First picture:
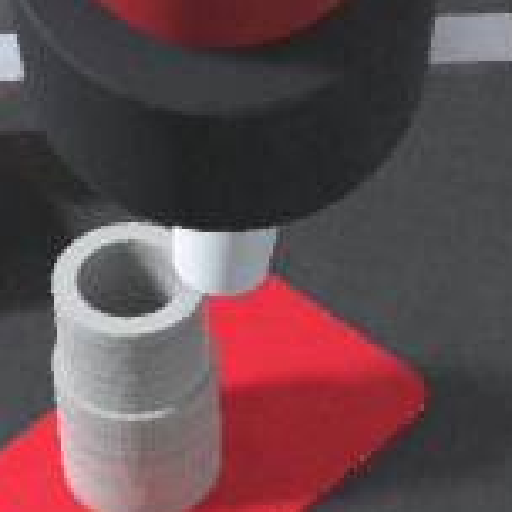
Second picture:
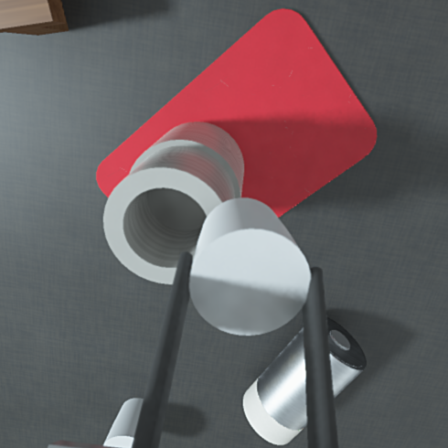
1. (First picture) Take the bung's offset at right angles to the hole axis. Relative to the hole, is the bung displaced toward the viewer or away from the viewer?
Away from the viewer

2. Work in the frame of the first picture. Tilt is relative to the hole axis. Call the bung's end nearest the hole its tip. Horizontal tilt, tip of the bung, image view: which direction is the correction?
Right

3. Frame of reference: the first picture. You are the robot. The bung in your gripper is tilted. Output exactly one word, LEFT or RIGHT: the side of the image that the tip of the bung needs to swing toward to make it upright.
RIGHT

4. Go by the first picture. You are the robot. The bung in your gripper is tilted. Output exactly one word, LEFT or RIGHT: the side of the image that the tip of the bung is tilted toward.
LEFT

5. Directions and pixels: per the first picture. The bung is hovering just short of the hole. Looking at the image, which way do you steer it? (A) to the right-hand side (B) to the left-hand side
B

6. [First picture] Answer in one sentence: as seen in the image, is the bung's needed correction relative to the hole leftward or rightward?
Its needed correction is leftward.
